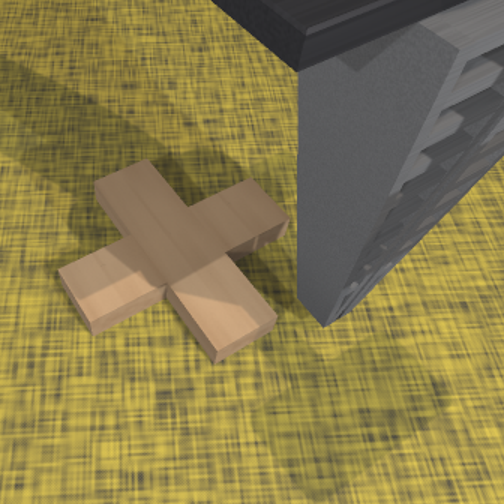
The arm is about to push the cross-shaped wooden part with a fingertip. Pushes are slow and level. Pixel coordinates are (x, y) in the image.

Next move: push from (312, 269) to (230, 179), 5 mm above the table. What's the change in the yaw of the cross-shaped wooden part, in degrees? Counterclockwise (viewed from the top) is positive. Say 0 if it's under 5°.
37
